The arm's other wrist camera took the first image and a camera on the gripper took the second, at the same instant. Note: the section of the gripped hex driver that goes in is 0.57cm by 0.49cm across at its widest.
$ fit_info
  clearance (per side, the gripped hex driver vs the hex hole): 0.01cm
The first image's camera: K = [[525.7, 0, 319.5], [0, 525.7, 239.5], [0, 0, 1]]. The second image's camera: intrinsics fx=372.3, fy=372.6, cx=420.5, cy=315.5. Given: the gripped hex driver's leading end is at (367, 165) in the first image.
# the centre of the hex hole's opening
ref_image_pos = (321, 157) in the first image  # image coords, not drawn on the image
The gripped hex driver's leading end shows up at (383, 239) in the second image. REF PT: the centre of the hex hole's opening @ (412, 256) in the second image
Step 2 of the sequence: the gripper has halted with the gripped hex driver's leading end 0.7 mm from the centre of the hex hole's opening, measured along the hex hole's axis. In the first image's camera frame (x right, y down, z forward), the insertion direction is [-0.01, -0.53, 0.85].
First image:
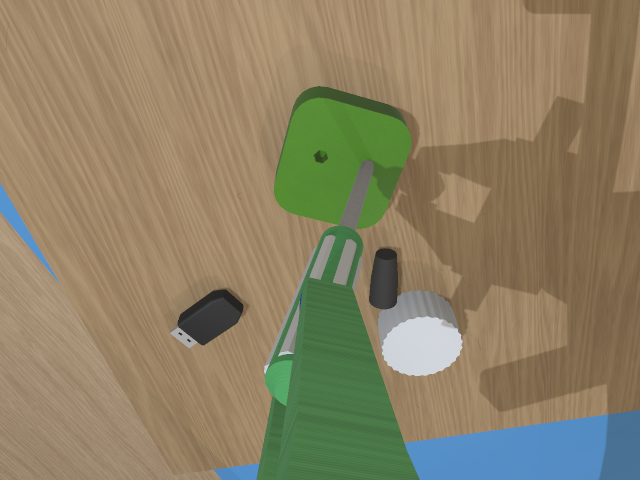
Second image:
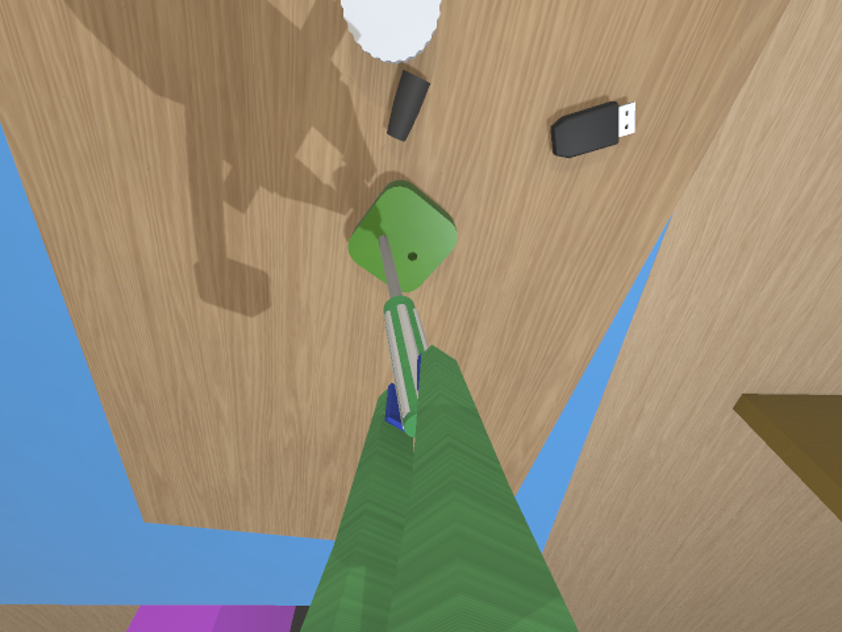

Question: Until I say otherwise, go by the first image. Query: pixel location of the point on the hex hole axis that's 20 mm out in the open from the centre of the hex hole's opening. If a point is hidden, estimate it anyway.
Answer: (321, 177)
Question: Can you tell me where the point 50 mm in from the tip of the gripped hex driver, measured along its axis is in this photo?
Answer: (349, 221)
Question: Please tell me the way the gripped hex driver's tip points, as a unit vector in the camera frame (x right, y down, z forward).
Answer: [0.20, -0.49, 0.85]
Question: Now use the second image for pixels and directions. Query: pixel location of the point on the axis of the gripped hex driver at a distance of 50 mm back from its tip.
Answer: (394, 288)
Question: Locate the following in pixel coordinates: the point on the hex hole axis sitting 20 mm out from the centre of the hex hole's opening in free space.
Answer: (412, 271)
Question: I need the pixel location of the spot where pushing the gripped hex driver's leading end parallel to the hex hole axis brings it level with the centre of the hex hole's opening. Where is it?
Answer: (383, 238)
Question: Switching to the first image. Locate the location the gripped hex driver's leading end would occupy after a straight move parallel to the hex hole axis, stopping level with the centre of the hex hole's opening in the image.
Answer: (367, 164)
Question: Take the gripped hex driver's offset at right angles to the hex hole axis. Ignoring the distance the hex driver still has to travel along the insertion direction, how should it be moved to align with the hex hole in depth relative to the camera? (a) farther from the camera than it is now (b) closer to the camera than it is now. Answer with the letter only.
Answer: b
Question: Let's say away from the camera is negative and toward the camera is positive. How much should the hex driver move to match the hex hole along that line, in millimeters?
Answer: +6.0 mm
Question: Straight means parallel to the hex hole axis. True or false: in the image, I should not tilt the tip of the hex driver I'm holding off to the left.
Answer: False
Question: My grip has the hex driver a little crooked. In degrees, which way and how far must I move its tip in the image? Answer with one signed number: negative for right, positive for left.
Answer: 12°
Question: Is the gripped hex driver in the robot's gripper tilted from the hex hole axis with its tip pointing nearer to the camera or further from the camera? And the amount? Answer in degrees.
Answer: Further, 3 degrees
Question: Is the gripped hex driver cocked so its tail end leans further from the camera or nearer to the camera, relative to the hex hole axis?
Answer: Nearer
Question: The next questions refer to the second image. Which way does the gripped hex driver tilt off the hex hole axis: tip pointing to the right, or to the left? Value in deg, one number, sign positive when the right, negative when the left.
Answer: -11
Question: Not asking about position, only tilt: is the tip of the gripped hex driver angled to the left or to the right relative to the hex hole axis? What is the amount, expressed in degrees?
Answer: Left, 11 degrees
